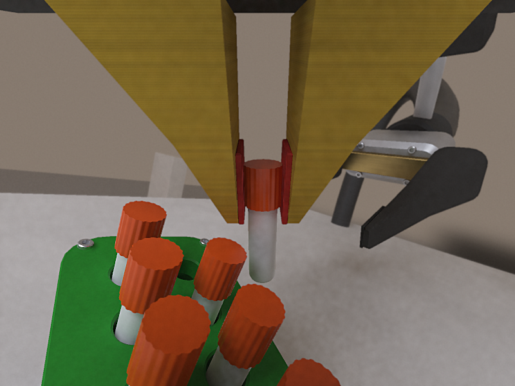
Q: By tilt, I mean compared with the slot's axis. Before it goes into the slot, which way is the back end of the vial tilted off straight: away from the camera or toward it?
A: The back end is tilted 5° toward the camera.
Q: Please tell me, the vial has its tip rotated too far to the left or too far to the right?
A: Too far to the right.
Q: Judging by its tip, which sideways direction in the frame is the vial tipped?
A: Right
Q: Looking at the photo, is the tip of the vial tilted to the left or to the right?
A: To the right.
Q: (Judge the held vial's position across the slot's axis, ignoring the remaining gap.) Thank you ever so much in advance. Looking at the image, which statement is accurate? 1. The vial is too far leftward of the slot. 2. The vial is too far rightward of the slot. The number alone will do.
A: 2
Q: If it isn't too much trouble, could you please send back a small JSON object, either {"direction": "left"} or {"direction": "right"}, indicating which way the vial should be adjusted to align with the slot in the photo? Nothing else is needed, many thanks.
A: {"direction": "left"}
